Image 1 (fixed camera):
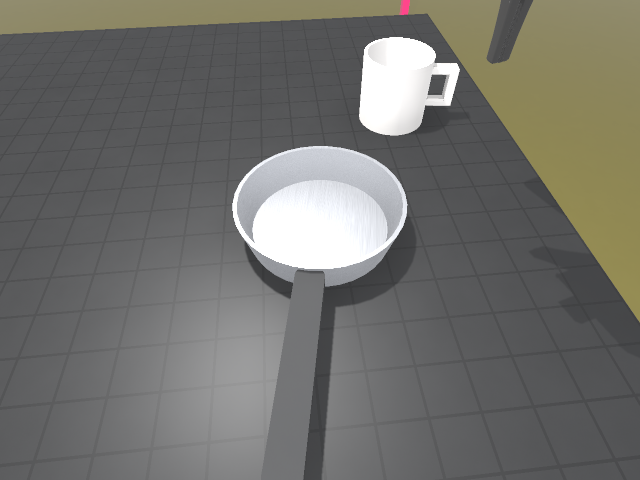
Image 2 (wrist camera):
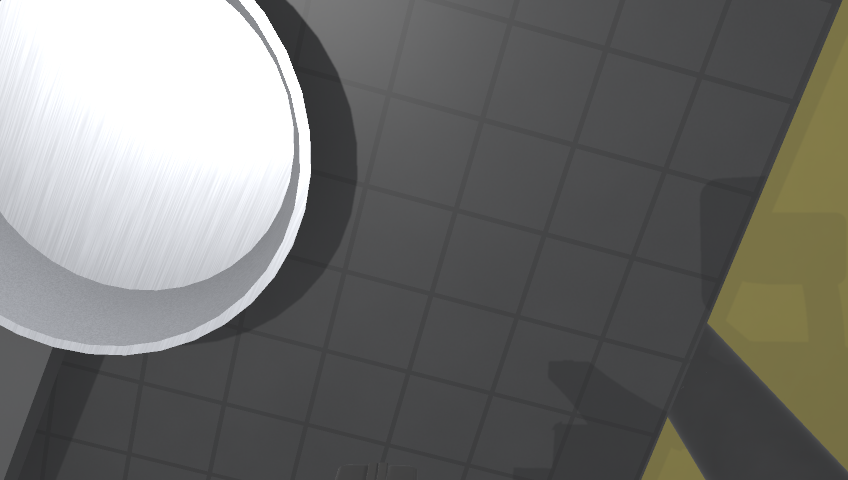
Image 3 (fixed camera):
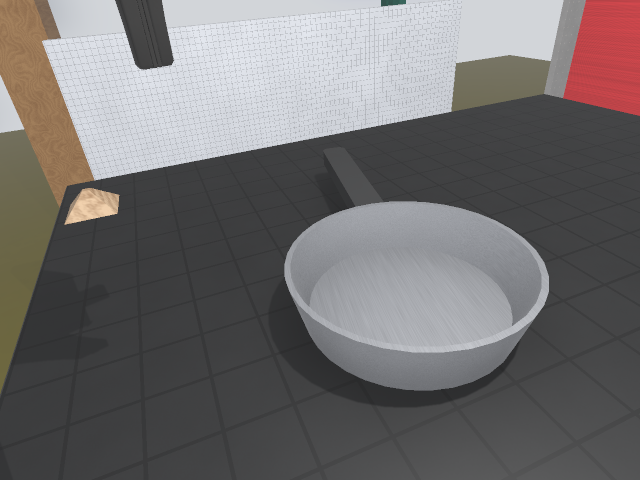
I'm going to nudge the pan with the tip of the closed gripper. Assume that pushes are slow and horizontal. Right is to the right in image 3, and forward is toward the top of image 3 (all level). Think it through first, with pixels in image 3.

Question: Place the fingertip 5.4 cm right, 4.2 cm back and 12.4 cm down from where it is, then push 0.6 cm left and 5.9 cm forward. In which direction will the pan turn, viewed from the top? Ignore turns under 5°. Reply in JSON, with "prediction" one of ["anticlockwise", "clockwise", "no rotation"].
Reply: Center of mass: (400, 278)
Path: (321, 376) to (310, 292)
Looking along the push, its line passes 5.7 cm left of the center of mass.
Pushing on the left turns it clockwise.
Answer: {"prediction": "clockwise"}
